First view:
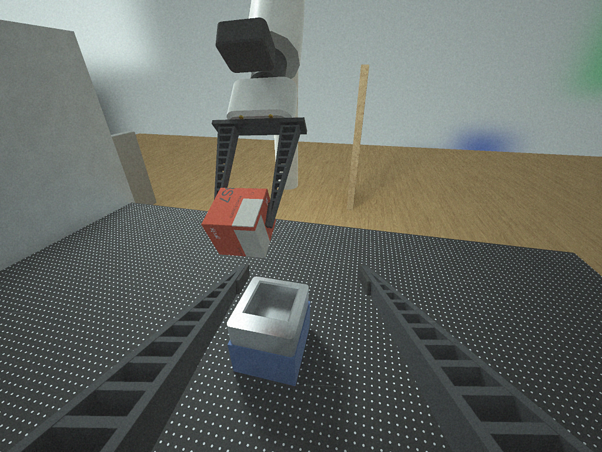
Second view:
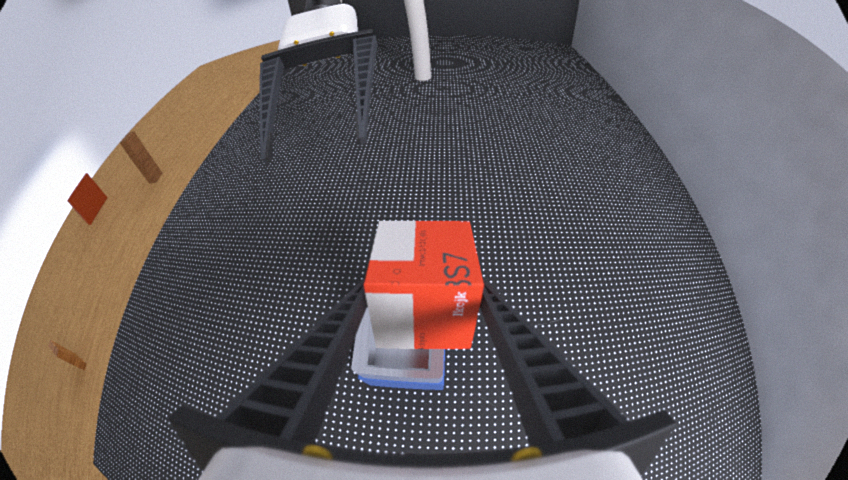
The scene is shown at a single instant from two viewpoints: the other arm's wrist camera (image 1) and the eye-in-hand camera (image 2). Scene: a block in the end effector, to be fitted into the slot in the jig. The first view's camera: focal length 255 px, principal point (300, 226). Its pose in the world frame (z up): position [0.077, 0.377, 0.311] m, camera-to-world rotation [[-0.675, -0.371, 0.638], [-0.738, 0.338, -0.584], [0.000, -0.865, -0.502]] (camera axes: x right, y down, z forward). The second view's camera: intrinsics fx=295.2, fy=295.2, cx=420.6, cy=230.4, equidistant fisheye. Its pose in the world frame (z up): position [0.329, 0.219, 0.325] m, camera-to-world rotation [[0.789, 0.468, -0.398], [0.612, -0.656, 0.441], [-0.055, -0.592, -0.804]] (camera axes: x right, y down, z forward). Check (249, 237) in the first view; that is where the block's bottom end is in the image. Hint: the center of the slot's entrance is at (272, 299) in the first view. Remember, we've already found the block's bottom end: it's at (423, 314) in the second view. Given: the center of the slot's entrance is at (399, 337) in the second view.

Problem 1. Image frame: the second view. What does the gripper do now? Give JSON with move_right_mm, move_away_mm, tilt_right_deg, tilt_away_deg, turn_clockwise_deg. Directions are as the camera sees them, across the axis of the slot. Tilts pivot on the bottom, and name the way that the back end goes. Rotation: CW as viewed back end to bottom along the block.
{"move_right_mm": -20.6, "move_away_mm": 14.9, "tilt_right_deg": -9, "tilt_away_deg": -18, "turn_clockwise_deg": 3}
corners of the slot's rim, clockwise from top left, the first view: (260, 281), (298, 287), (287, 319), (244, 311)
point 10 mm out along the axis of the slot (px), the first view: (272, 293)
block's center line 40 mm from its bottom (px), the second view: (424, 261)
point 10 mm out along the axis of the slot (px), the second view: (398, 334)
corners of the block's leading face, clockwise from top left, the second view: (386, 284), (461, 285), (469, 348), (377, 347)
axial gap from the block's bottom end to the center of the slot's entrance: 80 mm
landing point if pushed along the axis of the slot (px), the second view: (428, 346)
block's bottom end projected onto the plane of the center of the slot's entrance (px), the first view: (255, 291)
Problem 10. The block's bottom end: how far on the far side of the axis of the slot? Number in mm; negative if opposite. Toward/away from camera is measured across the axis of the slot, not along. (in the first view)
16
